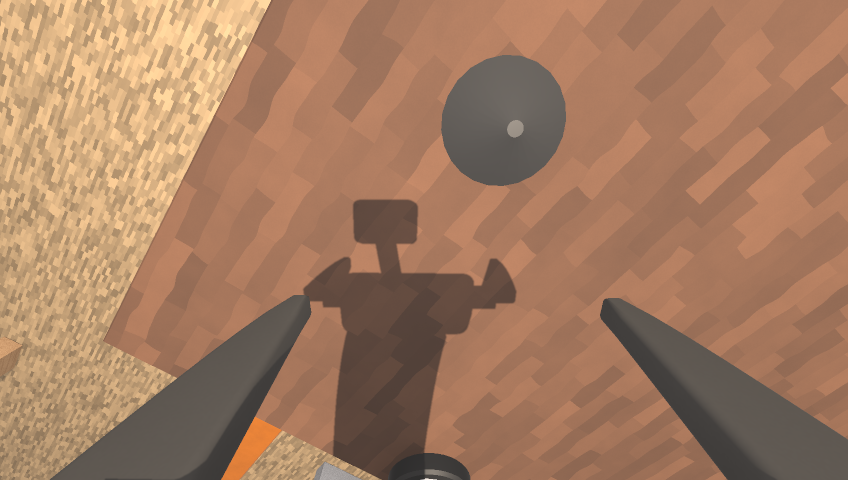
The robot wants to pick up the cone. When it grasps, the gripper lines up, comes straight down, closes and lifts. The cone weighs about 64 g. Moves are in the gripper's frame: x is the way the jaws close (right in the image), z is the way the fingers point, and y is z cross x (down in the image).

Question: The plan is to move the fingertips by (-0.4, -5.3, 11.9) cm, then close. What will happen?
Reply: A finger hits the cone on the way in.
